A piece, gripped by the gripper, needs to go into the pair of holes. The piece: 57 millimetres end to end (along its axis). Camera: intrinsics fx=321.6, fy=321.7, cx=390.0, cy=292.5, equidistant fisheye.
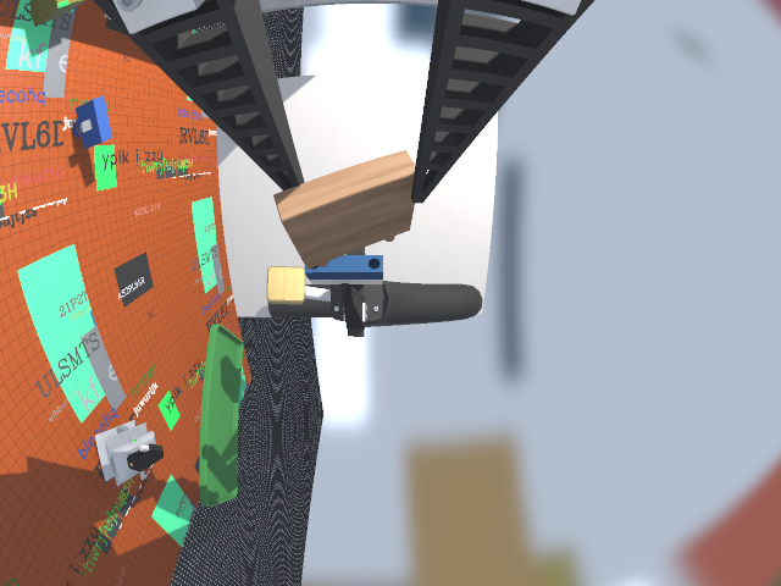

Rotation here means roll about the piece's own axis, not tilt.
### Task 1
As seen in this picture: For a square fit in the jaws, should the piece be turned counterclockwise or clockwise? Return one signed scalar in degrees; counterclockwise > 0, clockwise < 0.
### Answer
-23

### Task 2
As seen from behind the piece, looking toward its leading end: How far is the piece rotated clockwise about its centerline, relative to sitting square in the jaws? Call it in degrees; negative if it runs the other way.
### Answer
-23

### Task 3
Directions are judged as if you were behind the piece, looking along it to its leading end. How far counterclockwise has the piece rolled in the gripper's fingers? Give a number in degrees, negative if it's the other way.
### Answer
23
